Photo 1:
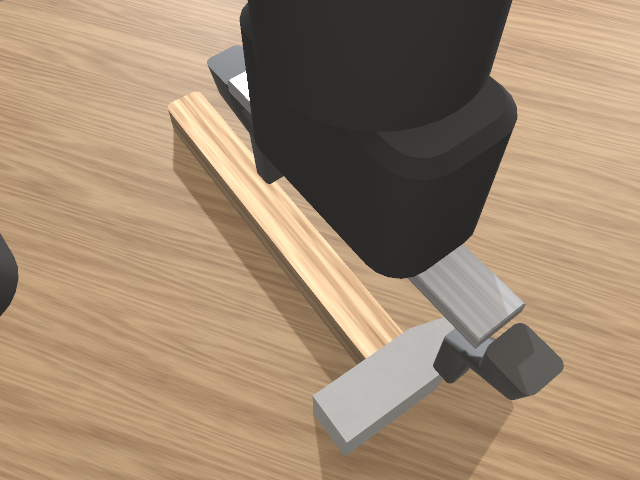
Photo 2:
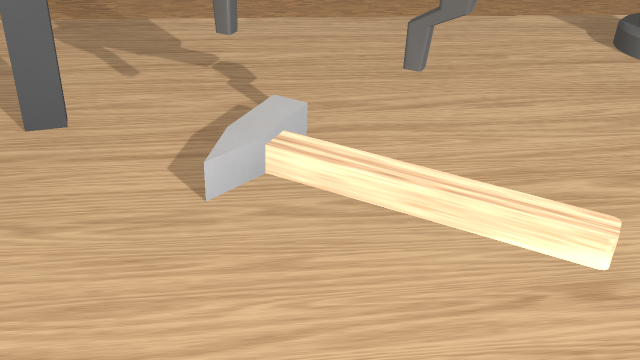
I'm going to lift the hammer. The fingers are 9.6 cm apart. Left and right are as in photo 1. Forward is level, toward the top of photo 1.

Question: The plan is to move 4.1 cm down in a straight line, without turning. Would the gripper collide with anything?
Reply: No
